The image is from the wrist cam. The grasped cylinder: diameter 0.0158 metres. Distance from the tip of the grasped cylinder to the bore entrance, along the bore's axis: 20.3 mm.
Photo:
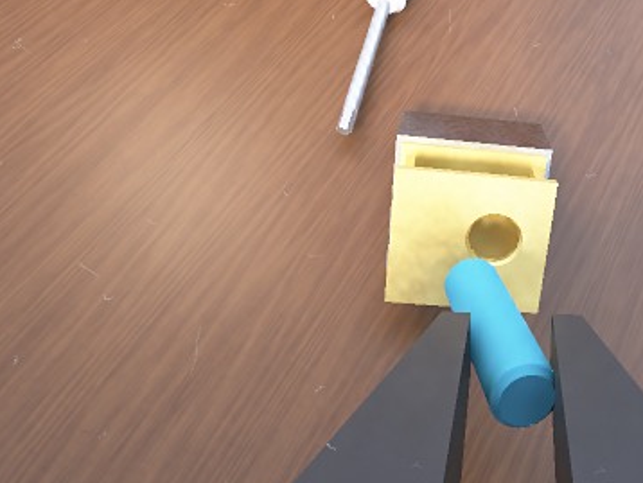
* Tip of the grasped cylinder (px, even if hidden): (470, 281)
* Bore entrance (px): (493, 240)
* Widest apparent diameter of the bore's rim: 51 px
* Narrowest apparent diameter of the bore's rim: 46 px
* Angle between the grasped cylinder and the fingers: 16.0°
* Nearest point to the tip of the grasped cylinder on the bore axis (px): (497, 269)
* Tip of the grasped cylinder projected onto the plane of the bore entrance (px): (469, 250)
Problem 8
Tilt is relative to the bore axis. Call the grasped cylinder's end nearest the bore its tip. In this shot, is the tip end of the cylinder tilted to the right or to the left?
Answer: It's tilted to the left.
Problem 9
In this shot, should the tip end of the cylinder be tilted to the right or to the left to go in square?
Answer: It should be tilted to the right.
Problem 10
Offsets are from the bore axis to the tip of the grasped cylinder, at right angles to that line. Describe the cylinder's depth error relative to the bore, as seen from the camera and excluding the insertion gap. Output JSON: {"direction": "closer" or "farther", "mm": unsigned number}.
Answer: {"direction": "farther", "mm": 3}
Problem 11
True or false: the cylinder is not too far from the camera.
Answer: False
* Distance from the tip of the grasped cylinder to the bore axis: 0.008 m
